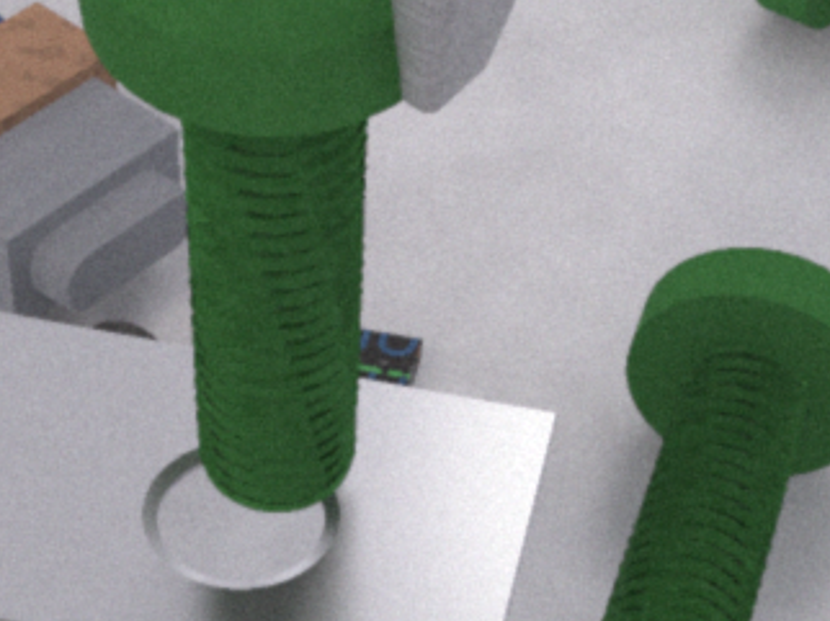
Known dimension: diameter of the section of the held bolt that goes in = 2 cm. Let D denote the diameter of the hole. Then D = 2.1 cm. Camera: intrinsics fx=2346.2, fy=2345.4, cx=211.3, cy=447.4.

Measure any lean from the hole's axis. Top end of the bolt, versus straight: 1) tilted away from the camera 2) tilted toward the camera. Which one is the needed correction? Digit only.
1

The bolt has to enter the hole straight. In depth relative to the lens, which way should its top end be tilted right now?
Away from the lens

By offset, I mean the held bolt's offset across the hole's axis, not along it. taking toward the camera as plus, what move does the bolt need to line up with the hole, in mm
+6 mm

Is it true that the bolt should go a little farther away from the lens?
No

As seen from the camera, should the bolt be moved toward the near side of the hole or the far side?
near

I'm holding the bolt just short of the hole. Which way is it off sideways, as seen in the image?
Right.

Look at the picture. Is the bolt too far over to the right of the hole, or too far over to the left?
right
